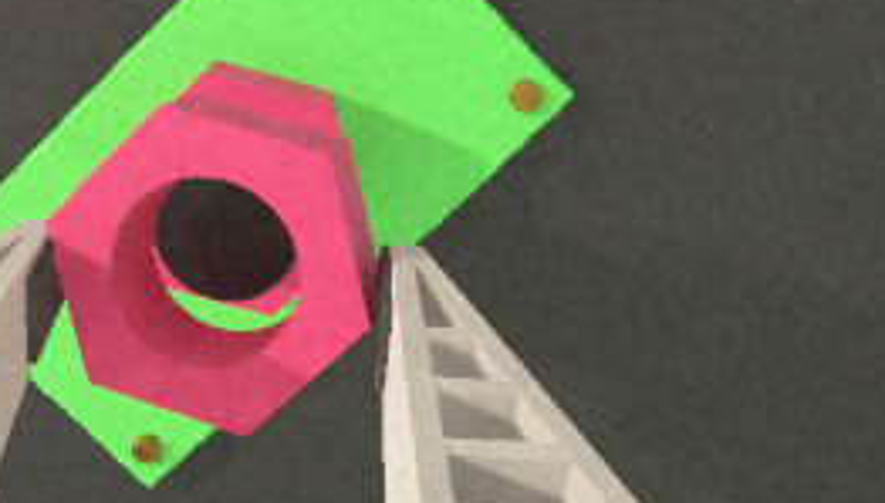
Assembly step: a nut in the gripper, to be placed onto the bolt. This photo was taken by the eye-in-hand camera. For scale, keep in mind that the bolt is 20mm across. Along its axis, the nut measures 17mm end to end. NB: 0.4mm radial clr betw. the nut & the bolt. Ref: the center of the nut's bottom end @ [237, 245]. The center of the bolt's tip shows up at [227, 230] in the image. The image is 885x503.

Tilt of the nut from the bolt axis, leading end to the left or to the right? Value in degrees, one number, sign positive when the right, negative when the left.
8

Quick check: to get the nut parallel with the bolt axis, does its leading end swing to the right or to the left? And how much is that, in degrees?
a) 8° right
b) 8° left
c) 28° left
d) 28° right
b
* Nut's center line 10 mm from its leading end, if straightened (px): [230, 267]
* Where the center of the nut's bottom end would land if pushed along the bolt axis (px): [242, 226]
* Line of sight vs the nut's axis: 16°
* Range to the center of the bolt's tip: 16.0 cm

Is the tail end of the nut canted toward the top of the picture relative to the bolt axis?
Yes

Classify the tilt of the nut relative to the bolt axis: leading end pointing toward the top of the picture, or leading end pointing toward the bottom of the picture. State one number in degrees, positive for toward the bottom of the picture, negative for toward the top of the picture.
4
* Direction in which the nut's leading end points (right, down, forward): [0.18, -0.16, 0.97]
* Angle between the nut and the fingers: 16°

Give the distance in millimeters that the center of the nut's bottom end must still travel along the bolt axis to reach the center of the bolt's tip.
Can't tell exactly when looking along the axis: roughly 7 to 24 mm. A side view would settle it.
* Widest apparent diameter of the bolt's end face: 143 px
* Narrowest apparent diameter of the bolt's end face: 137 px
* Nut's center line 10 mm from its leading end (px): [218, 261]
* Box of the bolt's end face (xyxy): [157, 160, 298, 298]

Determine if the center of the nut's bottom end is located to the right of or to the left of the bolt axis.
Right

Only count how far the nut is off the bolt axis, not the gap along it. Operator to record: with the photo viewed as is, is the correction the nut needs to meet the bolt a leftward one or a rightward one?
Leftward
